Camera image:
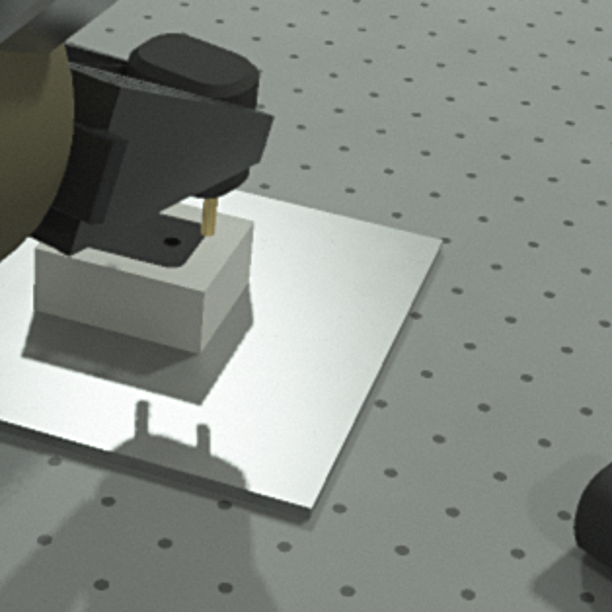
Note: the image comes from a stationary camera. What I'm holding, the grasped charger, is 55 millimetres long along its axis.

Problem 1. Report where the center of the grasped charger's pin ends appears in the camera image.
(180, 222)

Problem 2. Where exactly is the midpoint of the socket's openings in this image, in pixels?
(143, 234)

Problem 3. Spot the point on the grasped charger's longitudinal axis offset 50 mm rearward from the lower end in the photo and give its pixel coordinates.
(193, 75)

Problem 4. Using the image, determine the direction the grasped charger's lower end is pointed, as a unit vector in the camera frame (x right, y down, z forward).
[-0.11, 0.86, 0.50]

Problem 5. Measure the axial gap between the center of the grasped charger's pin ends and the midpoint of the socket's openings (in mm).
15.0 mm

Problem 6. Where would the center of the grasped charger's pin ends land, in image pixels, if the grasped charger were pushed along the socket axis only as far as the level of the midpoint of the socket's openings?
(178, 264)

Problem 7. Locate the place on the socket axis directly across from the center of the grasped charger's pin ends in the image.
(145, 192)

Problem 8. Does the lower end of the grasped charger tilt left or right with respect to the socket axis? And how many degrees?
left, 1°

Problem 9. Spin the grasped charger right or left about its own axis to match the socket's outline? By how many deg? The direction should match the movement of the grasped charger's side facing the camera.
right, 12°

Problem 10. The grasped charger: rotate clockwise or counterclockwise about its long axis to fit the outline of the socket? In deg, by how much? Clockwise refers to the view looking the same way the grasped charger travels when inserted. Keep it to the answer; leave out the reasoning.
counterclockwise, 12°

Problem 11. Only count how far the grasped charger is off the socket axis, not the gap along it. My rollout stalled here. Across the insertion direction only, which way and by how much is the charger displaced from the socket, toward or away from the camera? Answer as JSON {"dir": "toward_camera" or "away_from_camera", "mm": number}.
{"dir": "toward_camera", "mm": 16.0}

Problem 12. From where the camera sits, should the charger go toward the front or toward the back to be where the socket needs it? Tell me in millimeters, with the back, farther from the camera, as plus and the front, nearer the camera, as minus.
+16.0 mm

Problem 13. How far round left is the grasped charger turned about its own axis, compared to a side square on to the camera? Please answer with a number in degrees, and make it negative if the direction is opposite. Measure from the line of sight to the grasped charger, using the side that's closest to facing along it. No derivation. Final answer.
31

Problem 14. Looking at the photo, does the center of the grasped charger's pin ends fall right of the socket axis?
yes

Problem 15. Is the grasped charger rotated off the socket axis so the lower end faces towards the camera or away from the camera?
away

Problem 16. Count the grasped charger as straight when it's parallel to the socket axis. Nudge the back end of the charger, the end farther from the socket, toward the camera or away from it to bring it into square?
Away from it
